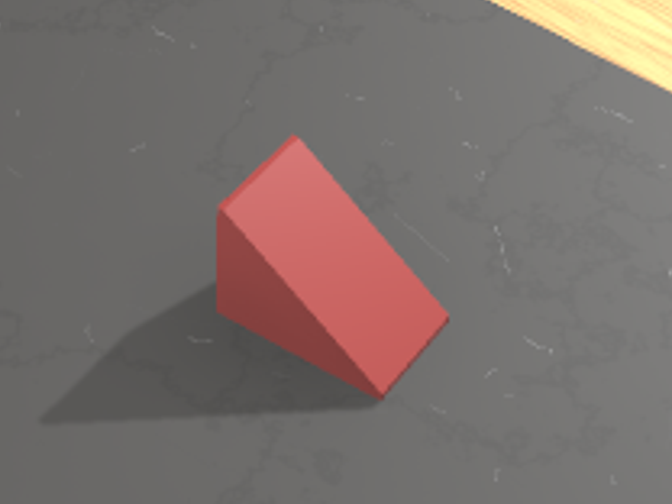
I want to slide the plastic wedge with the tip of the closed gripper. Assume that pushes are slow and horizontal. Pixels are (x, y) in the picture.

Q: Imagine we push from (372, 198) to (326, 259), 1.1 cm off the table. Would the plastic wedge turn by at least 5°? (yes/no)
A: no
